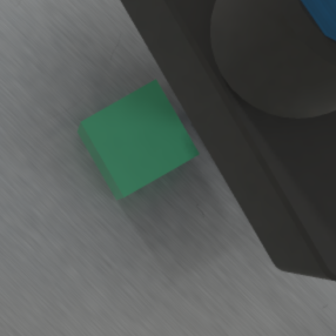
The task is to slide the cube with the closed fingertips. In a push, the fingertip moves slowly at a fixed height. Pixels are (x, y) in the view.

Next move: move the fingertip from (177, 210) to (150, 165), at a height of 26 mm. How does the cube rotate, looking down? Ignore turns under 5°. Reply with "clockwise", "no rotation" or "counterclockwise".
no rotation
